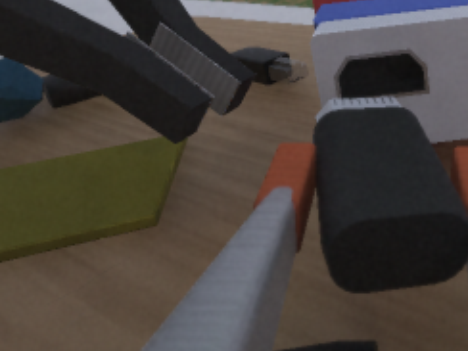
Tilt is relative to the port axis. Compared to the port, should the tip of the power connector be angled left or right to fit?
Right.

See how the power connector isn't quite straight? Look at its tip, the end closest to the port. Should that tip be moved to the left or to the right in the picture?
Right

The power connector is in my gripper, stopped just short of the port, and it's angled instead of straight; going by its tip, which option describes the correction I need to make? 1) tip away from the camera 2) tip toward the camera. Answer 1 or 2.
2

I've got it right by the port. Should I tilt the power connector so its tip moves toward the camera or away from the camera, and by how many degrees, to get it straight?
Tip toward the camera, 1.7°

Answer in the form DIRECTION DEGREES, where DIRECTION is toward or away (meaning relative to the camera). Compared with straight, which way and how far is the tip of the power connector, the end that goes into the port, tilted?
away 1.7

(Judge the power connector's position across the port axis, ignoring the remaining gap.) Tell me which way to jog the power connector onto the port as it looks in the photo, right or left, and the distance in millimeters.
Right, 4.3 millimeters

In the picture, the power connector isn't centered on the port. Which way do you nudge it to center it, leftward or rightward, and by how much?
Rightward, 4.3 mm

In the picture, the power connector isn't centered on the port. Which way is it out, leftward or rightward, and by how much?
Leftward, 4.3 mm

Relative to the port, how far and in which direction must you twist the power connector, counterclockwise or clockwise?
Twist it 9.0° counterclockwise.

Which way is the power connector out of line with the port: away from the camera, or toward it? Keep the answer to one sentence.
It is out of line away from the camera.
